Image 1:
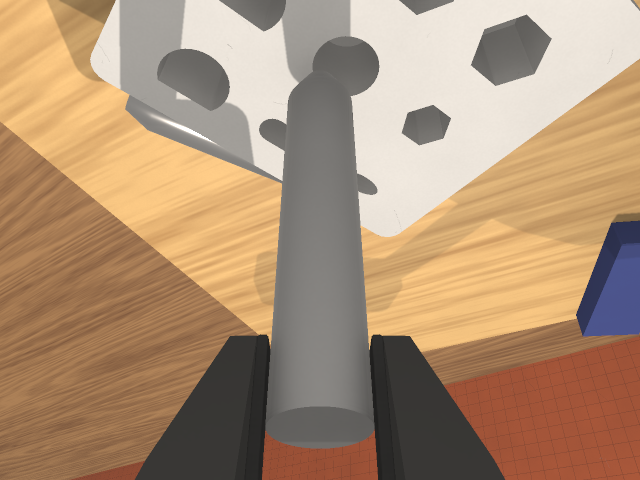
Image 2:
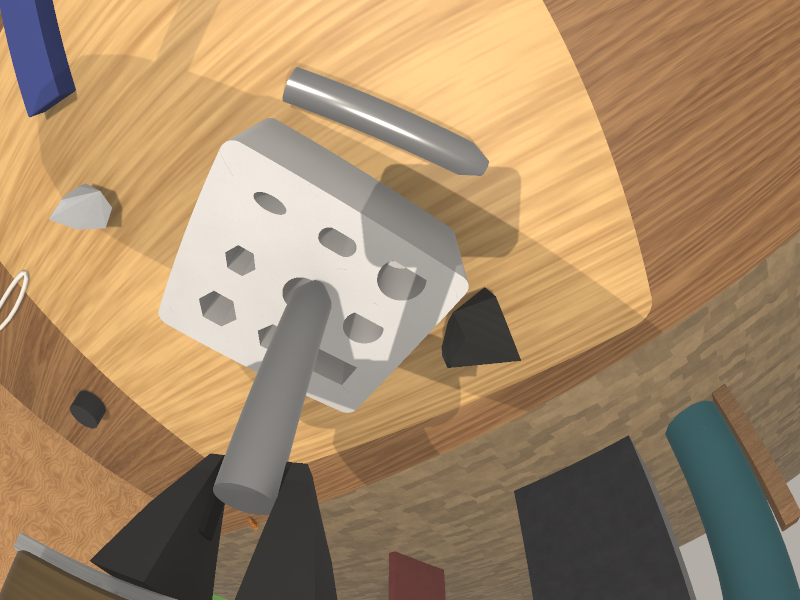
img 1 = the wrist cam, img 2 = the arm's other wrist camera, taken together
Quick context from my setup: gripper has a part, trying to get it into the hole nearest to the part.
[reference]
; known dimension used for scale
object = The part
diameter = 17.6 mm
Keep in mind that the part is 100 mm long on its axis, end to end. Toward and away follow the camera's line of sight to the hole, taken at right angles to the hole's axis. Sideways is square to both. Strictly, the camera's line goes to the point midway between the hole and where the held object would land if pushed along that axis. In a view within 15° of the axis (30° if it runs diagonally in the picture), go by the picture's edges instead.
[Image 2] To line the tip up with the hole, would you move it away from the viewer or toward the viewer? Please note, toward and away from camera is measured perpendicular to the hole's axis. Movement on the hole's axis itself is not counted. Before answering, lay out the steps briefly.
Image 2: tip at [316, 288], hole at [302, 295]
Image 1: tip at [319, 83], hole at [345, 67]
Let g be the gap along the axis, d the offset away from image 2's camera, and s the offset to the right in image 2
s ≈ 4.8 mm
In image 2 it looks -4.7 mm out along the axis: 0.59 g + 0.81 d - 0.02 s = -4.7
In image 1 it looks 4.5 mm out along the axis: 0.52 g - 0.77 d - 0.37 s = 4.5
Solving: g = 1.8 mm, d = -7.0 mm
Final answer: Away

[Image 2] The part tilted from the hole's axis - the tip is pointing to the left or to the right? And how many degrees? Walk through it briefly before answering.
Tip at [316, 288]
50 mm back along its center line: [286, 369]
If it were straight, that would be at [292, 368]
The difference has a component of 5.4 px to the left
At about 2.93 px/mm, that's 5.4 / 2.93 = 1.8 mm
Its tail end leans asin(1.8 / 50) = 2° that way, so its tip points to the right
Final answer: Right, 2 degrees

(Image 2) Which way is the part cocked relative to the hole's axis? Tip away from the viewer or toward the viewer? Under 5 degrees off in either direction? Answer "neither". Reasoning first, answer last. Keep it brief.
If it were straight, the part would be seen about 34° from end-on
It's seen about 36° from end-on
Its tail end leans 36 - 34 = 2° away from the viewer, so its tip points toward the viewer
Final answer: neither
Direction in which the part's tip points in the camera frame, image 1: [0.00, -0.75, 0.66]
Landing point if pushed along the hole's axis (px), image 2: [316, 286]
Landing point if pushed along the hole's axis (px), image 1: [320, 80]
